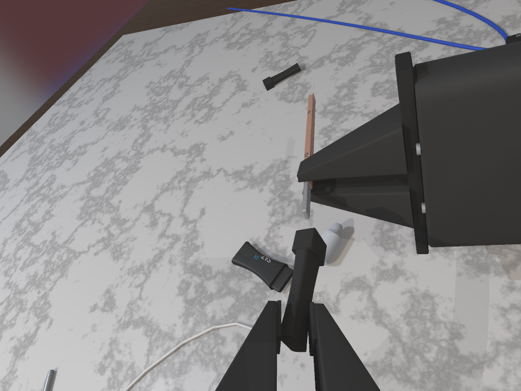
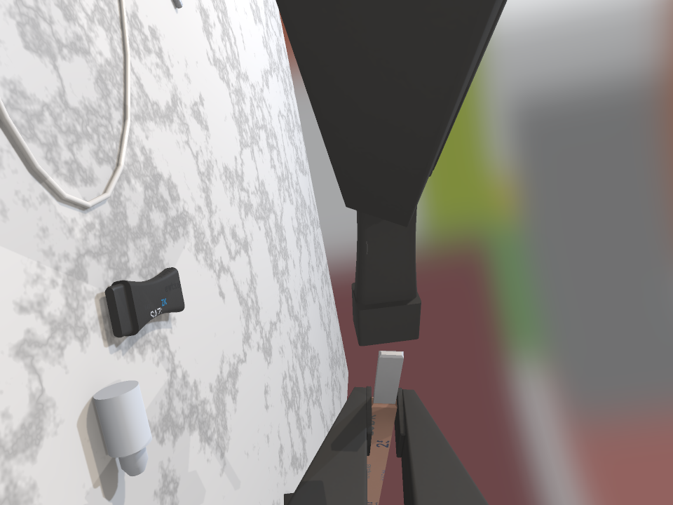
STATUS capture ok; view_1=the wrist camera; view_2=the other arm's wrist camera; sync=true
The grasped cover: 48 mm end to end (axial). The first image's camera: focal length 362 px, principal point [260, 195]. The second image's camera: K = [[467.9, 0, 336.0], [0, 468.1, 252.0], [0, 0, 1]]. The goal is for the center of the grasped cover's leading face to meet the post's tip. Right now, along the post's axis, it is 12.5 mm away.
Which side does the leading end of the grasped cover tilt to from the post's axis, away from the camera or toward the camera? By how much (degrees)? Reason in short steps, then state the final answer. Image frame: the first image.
If it were straight, the grasped cover would be seen about 47° from end-on
It's seen about 53° from end-on
Its rear end leans 53 - 47 = 6° away from the camera, so its leading end points toward the camera
So: toward, 6°
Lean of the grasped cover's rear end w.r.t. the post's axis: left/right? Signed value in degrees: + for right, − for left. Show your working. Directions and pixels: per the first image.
Leading end at [311, 238]
30 mm back along its center line: [300, 298]
If it were straight, that would be at [309, 295]
The difference has a component of 9.0 px left
At about 2.62 px/mm, that's 9.0 / 2.62 = 3.4 mm
Its rear end leans asin(3.4 / 30) = 7° that way, so its leading end points right
So: -7
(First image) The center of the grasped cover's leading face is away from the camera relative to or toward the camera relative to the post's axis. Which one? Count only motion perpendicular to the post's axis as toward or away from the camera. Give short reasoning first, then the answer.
The first image: leading end at [311, 238], post at [305, 215]
The second image: leading end at [385, 329], post at [391, 353]
Let g be the gap along the axis, d the offset away from the first image's camera, and s the offset to the right in the first image
s ≈ 3.1 mm
In the first image it looks 9.9 mm out along the axis: 0.69 g + 0.73 d - 0.01 s = 9.9
In the second image it looks -2.3 mm across the axis (right is positive): -0.99 d - 0.12 s = -2.3
Solving: g = 12.3 mm, d = 1.9 mm
So: away
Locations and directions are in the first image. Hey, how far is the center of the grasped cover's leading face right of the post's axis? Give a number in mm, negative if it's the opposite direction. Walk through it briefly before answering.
Leading end at [311, 238], post at [305, 215]
Gap along the axis ≈ 12.5 mm
Pushed straight on, it lands at [312, 218]
Its miss has a component of 6.6 px right
Scale that way ≈ 2.15 px/mm
Offset = 6.6 / 2.15 = 3.1 mm
So: 3.1
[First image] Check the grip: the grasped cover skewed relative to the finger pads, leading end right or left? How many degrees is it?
right, 11°
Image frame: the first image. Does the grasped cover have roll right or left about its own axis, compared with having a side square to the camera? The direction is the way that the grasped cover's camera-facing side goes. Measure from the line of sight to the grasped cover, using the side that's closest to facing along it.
left
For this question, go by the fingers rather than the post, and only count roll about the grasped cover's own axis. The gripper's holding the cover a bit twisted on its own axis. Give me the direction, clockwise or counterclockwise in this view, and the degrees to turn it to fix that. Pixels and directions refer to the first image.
Clockwise, 31°
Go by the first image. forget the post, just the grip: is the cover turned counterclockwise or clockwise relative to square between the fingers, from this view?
counterclockwise
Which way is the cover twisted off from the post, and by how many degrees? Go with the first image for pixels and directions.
Counterclockwise, 9°
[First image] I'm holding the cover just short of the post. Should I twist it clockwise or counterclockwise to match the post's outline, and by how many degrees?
Clockwise, 9 degrees.
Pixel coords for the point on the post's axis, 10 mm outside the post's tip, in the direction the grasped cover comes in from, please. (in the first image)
[304, 230]
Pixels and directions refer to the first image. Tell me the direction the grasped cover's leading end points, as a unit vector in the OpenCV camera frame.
[0.24, -0.71, 0.66]
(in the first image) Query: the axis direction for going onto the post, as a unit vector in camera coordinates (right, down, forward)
[0.13, -0.64, 0.75]
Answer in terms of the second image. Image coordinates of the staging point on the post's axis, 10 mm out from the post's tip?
[395, 327]
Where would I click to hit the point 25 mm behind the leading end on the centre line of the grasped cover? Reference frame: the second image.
[386, 236]
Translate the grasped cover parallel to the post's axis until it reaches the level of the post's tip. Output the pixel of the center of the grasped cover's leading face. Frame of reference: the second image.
[380, 360]
